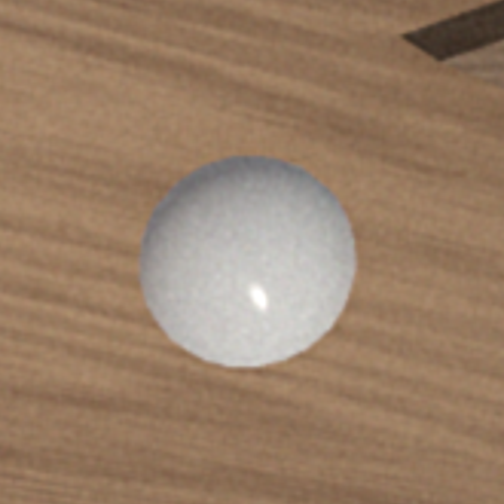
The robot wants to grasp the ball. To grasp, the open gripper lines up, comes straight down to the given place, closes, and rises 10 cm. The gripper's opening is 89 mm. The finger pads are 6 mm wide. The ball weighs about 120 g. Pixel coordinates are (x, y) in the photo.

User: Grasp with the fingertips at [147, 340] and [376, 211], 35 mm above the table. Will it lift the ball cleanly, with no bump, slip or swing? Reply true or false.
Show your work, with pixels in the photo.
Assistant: Way in: clear.
The fingers overlap it by 36 mm from their tips.
Width at the pads: 70 mm
Once gripped, the pads press on it about 20° from head-on.
Weight: about 120 g
Center of mass: [243, 262], 9 mm horizontally from the middle of where it's gripped
The pads can hold that.
Answer: true
